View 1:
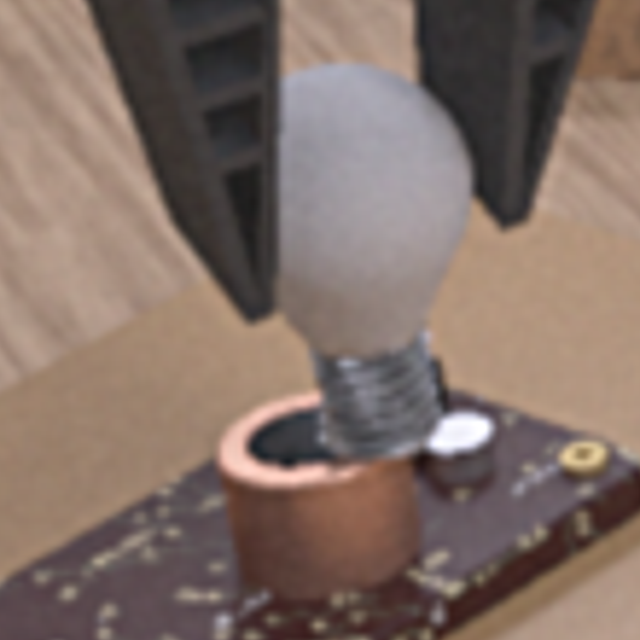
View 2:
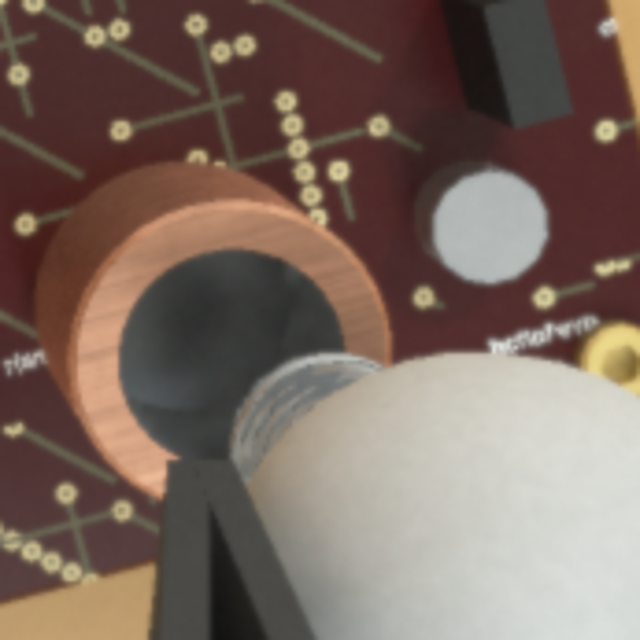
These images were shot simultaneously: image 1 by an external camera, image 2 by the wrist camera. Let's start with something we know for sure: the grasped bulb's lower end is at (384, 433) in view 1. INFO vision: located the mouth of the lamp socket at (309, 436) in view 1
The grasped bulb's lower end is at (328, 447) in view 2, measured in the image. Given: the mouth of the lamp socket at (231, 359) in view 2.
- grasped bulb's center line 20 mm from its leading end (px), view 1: (353, 254)
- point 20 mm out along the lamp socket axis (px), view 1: (278, 257)
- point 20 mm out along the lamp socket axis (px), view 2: (331, 468)
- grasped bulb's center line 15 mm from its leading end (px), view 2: (412, 536)
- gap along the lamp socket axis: 0.1 mm
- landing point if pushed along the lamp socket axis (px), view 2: (327, 446)
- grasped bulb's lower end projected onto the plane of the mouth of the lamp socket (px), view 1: (384, 435)
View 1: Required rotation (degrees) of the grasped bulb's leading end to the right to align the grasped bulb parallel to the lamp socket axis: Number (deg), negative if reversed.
0
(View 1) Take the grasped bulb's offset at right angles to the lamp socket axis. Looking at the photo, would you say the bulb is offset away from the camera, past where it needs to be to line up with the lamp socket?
No
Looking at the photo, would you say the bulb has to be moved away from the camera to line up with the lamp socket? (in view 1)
Yes
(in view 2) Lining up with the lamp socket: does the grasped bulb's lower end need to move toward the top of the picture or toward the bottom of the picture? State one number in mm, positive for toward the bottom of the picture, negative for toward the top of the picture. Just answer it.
-5.2
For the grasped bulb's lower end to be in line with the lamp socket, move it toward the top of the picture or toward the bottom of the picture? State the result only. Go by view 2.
up
